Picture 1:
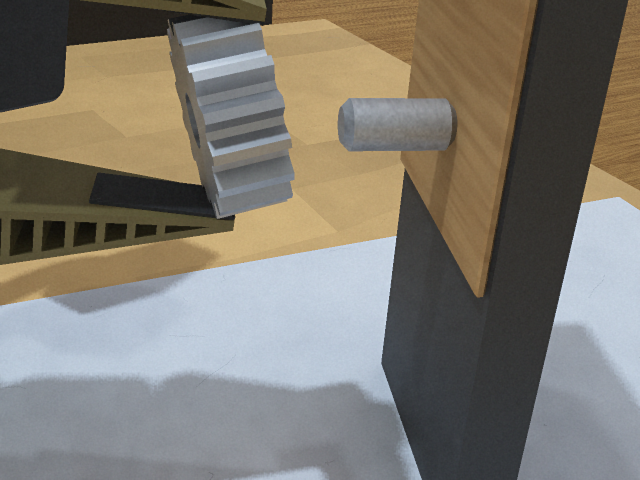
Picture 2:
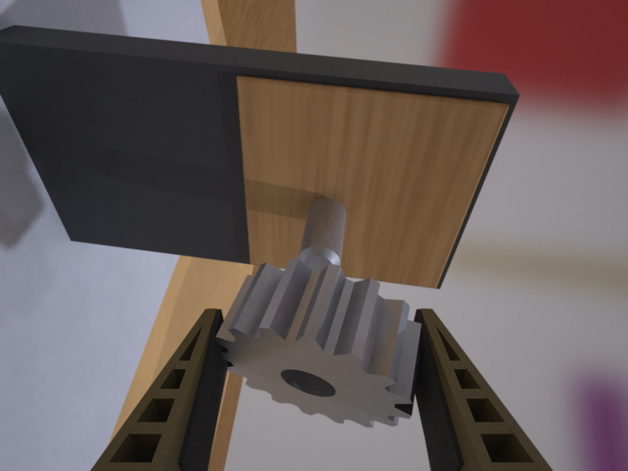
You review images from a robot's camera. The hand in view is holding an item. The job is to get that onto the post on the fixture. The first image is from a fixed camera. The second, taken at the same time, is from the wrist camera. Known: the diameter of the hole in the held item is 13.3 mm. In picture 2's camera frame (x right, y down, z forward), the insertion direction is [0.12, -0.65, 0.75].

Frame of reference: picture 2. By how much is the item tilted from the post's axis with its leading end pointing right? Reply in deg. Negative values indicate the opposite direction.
10.0
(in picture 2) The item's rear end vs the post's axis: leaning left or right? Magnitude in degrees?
left, 10.0°
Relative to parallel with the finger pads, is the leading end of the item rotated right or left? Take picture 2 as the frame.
right
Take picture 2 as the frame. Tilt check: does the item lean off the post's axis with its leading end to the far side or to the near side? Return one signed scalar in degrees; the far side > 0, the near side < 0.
-8.8
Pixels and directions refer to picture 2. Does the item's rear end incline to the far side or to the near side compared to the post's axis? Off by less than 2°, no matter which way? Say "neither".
far side
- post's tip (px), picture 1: [341, 124]
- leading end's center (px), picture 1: [264, 104]
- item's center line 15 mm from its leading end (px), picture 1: [202, 118]
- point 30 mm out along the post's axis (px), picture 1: [216, 125]
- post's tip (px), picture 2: [318, 266]
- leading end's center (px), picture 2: [329, 318]
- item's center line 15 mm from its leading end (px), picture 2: [311, 373]
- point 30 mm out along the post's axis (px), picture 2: [303, 356]
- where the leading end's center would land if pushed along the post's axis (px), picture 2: [335, 266]
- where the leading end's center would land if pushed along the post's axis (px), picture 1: [341, 104]
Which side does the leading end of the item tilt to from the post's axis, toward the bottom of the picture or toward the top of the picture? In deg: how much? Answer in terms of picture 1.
up, 12.6°
